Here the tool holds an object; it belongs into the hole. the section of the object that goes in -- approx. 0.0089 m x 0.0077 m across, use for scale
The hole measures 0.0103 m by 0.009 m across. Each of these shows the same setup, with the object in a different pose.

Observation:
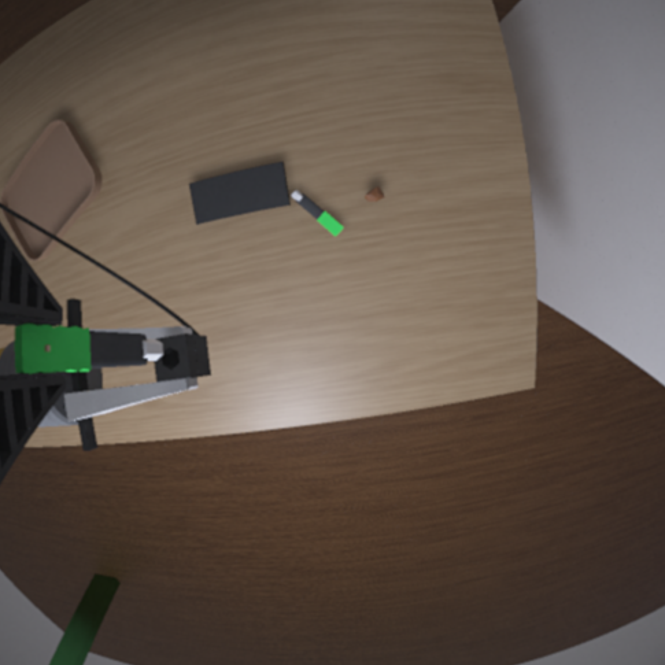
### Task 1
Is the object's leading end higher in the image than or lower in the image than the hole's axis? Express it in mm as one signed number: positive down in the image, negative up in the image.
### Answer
-4
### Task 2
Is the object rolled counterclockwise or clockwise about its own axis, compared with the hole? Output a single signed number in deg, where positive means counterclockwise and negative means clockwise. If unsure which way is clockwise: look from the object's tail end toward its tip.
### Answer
-3.3
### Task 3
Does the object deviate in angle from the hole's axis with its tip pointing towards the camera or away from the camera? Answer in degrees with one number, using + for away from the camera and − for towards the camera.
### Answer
-8.3
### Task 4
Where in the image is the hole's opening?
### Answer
[170, 358]

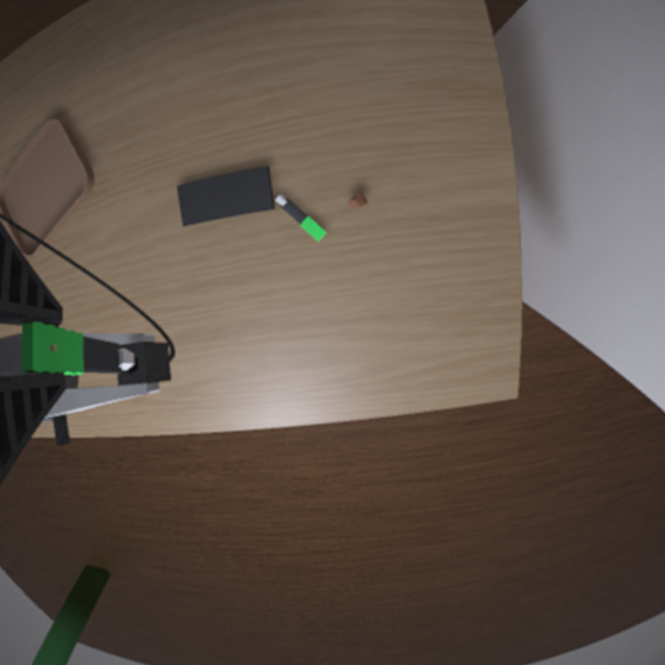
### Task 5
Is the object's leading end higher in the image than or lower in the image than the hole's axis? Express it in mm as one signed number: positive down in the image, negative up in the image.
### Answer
-2
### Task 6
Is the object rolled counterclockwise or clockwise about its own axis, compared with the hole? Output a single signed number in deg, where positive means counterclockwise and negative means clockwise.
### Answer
-1.5
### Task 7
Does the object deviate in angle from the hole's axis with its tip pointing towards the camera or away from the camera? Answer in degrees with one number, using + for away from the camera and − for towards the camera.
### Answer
+8.8
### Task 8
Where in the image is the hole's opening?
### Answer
[130, 364]

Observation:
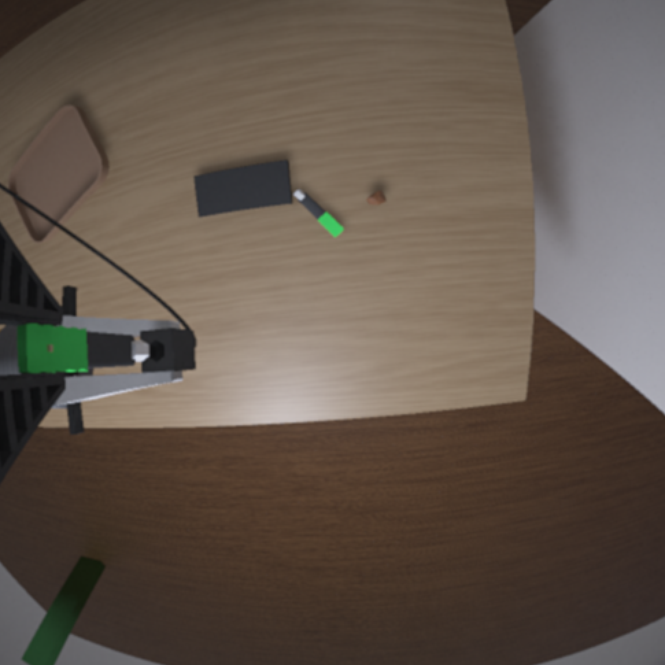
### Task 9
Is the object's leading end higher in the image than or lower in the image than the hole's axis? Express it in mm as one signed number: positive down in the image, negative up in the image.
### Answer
0
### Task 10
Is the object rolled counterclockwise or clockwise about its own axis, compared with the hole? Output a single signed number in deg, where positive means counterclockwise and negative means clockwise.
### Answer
0.0
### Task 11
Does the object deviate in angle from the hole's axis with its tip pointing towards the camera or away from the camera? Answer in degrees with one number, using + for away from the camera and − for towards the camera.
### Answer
0.0
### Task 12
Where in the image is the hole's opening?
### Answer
[156, 350]

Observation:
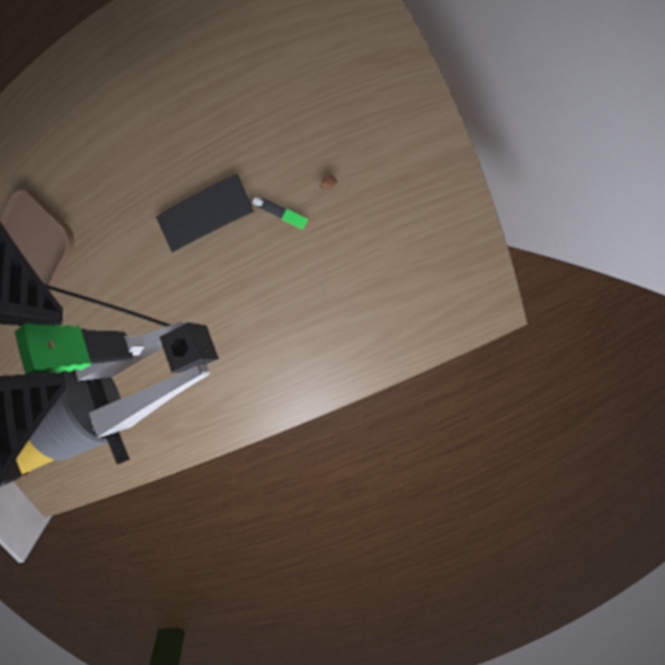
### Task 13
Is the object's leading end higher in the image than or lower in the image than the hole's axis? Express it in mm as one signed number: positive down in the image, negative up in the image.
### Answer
0
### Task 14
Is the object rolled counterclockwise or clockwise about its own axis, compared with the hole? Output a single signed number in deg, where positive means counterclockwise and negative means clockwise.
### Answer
-1.0
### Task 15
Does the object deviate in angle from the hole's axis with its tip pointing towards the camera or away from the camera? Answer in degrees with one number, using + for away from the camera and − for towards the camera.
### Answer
+3.4
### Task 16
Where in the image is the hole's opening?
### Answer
[179, 347]

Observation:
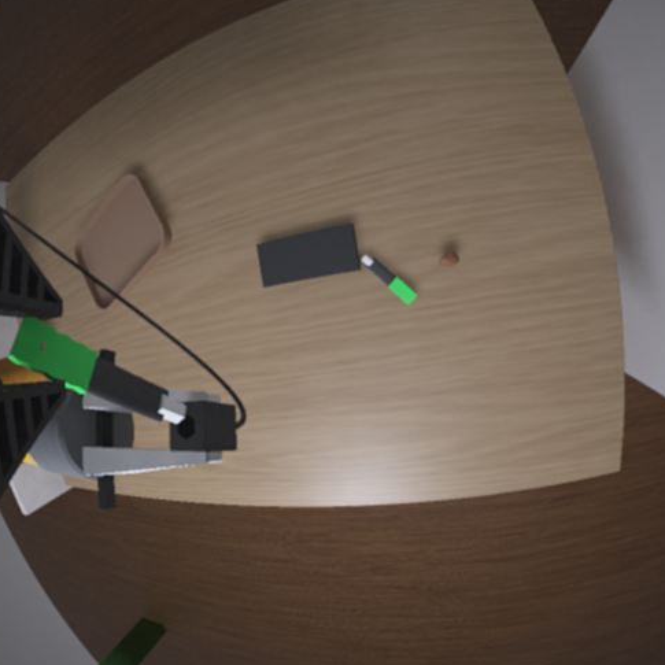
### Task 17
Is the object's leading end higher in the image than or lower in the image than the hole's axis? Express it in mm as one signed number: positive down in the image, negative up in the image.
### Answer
-5
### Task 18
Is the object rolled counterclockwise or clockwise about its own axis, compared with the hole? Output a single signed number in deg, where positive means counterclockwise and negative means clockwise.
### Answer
-1.1
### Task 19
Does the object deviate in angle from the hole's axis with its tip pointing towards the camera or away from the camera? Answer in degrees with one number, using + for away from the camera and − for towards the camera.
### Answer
-15.1
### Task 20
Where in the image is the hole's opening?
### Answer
[185, 426]

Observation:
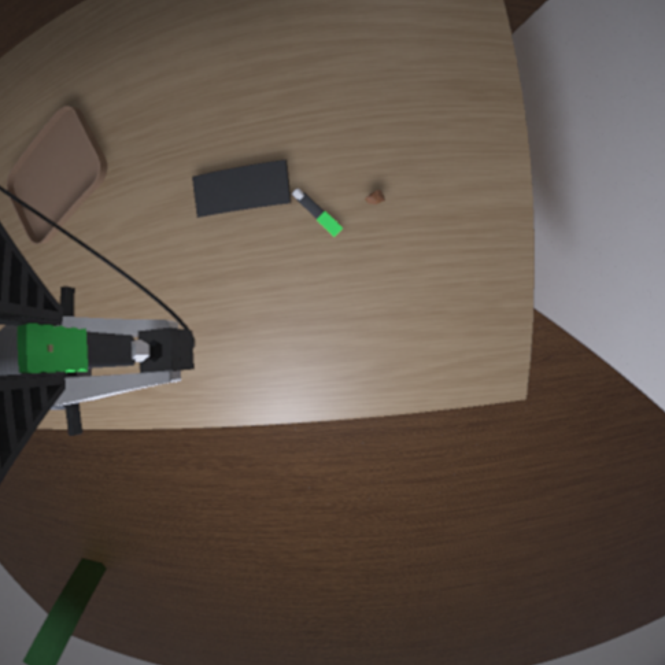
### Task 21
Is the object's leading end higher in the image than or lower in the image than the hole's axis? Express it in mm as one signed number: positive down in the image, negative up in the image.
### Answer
0
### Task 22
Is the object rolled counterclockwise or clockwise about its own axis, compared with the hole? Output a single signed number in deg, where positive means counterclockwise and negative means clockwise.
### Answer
0.0
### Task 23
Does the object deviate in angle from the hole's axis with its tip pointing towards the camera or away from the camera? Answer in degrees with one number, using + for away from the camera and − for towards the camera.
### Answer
0.0
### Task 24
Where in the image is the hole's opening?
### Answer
[154, 350]
